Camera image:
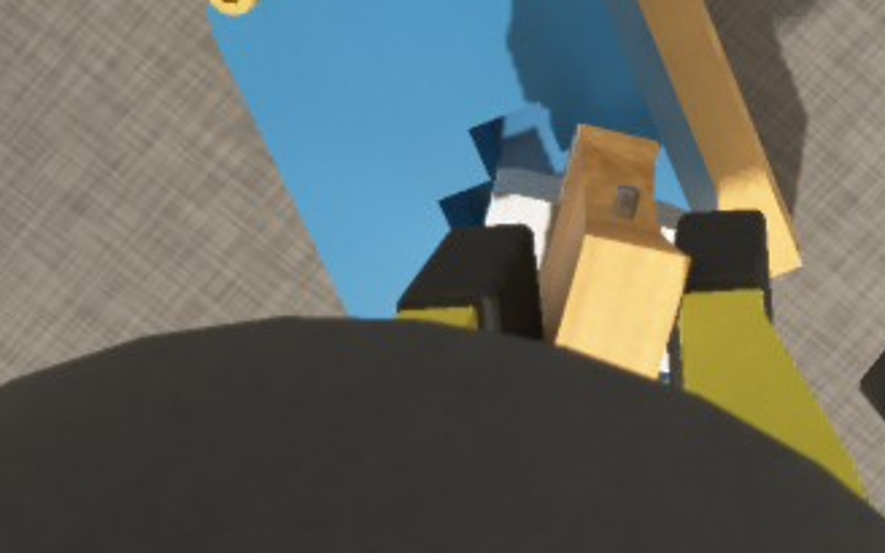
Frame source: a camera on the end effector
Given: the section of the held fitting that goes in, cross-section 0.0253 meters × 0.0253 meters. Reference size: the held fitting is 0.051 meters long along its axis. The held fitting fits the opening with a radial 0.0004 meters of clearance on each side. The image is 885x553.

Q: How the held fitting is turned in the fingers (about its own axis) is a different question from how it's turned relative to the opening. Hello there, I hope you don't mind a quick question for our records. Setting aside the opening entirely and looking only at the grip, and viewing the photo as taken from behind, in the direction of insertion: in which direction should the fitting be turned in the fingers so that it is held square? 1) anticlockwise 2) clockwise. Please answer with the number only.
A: 1

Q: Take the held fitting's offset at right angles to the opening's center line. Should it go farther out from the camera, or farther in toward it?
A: Farther out from the camera, 3.9 mm.

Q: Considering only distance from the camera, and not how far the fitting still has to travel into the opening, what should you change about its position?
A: Move it farther from the camera

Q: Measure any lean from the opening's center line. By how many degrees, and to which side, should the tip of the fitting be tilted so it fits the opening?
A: 5° to the right

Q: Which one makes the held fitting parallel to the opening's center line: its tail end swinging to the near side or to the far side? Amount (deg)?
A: far side, 4°

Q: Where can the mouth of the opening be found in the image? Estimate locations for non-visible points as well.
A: (540, 199)

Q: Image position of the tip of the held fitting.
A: (586, 210)

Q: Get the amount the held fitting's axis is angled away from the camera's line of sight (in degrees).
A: 19°

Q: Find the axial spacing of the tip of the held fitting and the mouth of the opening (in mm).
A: 10.0 mm

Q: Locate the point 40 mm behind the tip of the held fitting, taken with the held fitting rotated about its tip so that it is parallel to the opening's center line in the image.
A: (556, 357)

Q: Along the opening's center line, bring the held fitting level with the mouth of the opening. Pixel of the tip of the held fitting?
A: (592, 184)
